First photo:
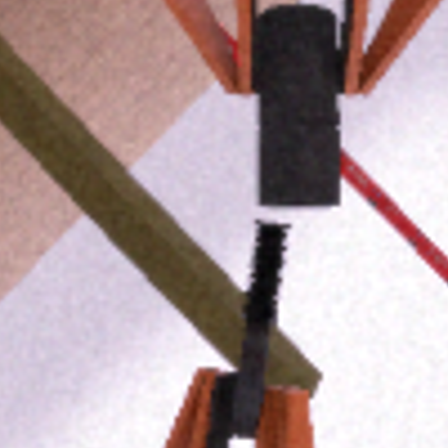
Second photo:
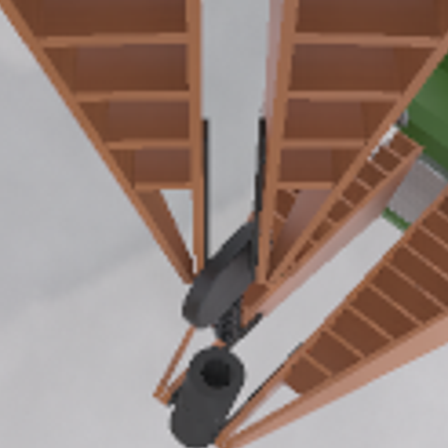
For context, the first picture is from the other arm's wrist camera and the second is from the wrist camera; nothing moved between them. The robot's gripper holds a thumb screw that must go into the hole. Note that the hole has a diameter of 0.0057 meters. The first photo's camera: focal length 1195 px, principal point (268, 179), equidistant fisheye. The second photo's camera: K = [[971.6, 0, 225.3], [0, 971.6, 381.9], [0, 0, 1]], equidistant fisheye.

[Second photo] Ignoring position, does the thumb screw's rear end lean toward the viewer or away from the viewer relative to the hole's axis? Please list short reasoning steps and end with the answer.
Tip at (227, 330)
20 mm back along its center line: (229, 271)
If it were straight, that would be at (251, 272)
The difference has a component of 6.3 px toward the viewer
At about 5.2 px/mm, that's 6.3 / 5.2 = 1.2 mm
Its rear end leans asin(1.2 / 20) = 3° that way, so its tip points away from the viewer
=> toward

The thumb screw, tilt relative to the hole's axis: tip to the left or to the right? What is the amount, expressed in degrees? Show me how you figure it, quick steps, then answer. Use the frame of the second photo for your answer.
Tip at (227, 330)
20 mm back along its center line: (229, 271)
If it were straight, that would be at (251, 272)
The difference has a component of 20.6 px to the left
At about 6.25 px/mm, that's 20.6 / 6.25 = 3.3 mm
Its rear end leans asin(3.3 / 20) = 9° that way, so its tip points to the right
=> 9 degrees right

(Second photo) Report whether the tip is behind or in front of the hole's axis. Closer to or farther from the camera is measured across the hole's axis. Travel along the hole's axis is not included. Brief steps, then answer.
The second photo: tip at (227, 330), hole at (217, 372)
The first photo: tip at (273, 222), hole at (299, 204)
Let g be the gap along the axis, d the offset away from the second photo's camera, and s the offset to the right in the second photo
s ≈ -1.2 mm
In the second photo it looks 7.6 mm out along the axis: 0.46 g + 0.89 d + 0.01 s = 7.6
In the first photo it looks 2.1 mm out along the axis: 0.99 g - 0.12 d - 0.03 s = 2.1
Solving: g = 2.9 mm, d = 7.0 mm
=> behind

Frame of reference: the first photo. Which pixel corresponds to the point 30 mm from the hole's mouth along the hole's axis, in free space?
(299, 443)

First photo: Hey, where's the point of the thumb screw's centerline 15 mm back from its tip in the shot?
(256, 344)

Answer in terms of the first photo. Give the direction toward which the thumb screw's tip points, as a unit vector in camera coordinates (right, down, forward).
[0.14, -0.99, 0.03]

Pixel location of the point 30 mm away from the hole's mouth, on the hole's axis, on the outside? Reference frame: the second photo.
(253, 287)

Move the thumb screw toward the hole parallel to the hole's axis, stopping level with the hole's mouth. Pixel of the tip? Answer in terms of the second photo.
(224, 338)

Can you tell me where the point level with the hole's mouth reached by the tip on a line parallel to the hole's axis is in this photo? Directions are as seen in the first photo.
(273, 197)

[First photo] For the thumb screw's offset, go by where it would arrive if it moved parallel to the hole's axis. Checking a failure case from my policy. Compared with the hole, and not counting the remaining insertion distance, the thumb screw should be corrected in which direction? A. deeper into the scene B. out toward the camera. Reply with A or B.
A
